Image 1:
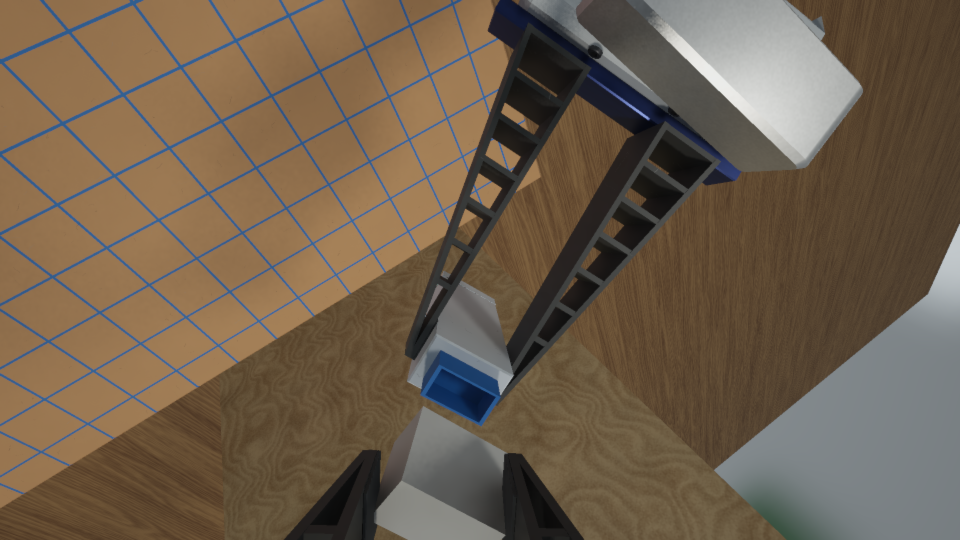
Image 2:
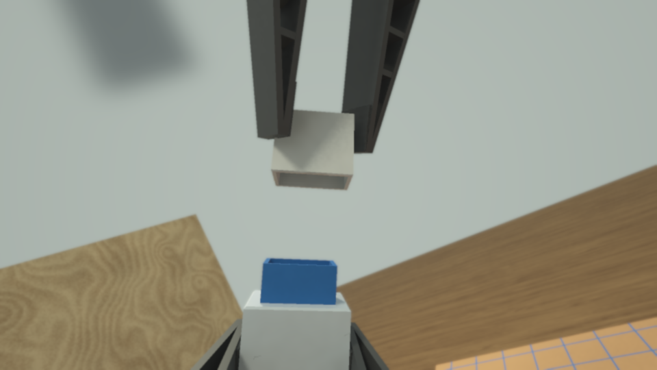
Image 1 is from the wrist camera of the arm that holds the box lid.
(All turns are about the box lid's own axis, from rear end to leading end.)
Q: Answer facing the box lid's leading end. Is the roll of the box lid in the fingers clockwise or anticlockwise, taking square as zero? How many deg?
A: Anticlockwise, 29°
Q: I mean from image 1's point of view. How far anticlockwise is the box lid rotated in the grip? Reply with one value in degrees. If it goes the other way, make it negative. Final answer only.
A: -29
